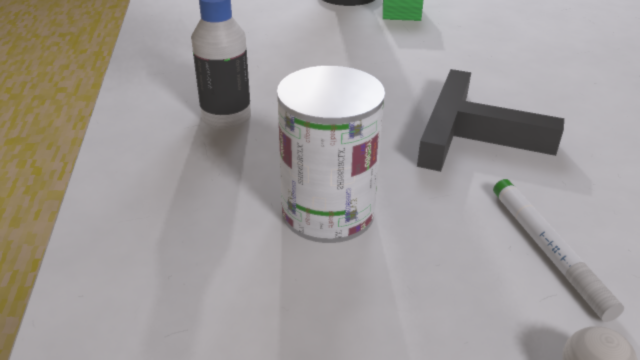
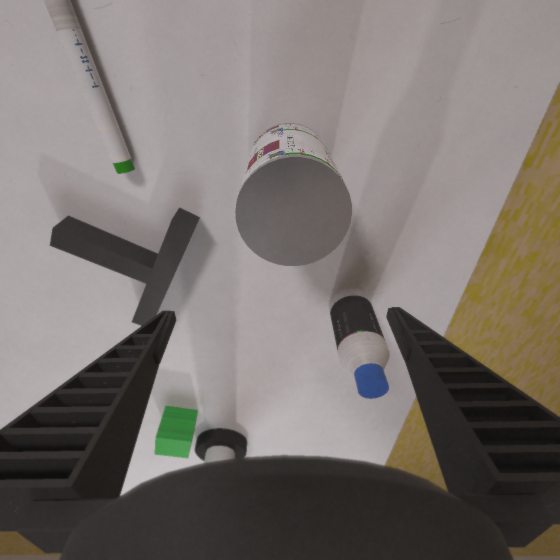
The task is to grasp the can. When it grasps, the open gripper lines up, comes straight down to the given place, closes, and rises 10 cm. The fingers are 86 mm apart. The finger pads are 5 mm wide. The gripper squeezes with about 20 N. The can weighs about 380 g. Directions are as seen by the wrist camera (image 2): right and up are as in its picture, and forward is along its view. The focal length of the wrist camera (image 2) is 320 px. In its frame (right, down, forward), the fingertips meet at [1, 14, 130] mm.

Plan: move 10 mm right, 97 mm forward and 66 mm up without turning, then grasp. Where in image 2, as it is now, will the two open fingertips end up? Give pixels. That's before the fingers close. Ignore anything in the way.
[233, 207] and [354, 205]

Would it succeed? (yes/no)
yes

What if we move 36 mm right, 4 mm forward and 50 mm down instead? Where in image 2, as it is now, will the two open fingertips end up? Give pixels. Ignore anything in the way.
[264, 432] and [469, 430]

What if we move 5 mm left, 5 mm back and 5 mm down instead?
[158, 329] and [378, 326]

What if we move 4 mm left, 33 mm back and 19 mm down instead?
[126, 390] and [409, 386]
